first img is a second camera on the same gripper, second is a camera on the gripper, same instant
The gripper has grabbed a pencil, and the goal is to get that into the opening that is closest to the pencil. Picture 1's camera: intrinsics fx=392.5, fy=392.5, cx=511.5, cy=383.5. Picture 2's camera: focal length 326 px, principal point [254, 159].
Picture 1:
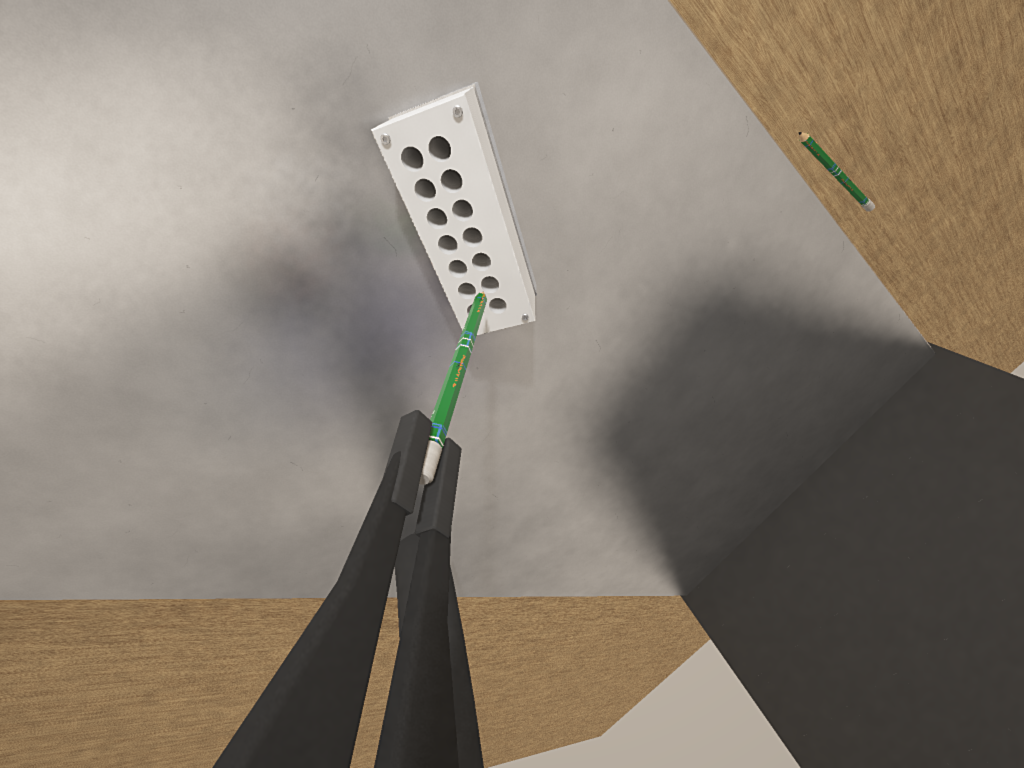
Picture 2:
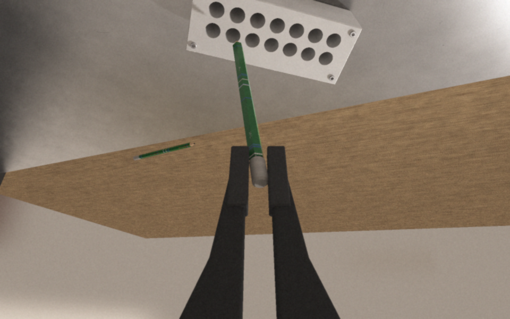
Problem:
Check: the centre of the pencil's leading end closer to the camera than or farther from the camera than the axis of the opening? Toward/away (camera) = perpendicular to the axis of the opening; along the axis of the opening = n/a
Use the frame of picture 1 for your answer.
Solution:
closer
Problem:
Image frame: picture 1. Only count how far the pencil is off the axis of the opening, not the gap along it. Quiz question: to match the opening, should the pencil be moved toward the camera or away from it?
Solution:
Away from it
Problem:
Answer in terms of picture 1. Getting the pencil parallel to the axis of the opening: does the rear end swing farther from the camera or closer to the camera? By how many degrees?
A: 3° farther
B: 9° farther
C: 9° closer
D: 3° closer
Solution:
A
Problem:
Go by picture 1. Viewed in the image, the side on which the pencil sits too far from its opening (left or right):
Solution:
Left
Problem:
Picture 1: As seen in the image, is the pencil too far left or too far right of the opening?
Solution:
Too far left
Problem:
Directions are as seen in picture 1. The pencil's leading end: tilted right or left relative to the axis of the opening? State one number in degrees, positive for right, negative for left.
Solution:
3
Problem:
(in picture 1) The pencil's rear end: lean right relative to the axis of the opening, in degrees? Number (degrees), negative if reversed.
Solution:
-3
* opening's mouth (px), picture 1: [489, 284]
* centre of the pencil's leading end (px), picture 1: [483, 292]
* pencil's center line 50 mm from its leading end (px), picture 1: [469, 333]
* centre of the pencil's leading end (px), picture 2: [236, 41]
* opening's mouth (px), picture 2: [232, 35]
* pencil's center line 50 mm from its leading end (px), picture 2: [242, 75]
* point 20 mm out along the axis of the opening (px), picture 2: [232, 47]
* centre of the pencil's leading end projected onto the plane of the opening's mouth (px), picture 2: [236, 33]
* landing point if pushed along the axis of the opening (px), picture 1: [485, 282]
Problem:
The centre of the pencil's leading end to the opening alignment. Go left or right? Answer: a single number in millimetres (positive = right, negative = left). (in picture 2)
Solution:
-2.9
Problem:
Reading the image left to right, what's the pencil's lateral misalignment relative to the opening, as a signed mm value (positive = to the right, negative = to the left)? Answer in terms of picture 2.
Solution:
+2.9 mm
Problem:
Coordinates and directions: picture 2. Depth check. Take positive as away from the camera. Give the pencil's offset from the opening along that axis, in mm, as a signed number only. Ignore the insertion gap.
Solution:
-1.7
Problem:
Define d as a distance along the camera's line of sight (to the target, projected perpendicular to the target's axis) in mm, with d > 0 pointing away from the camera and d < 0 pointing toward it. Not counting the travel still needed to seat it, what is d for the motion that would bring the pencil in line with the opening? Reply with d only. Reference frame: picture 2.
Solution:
1.7
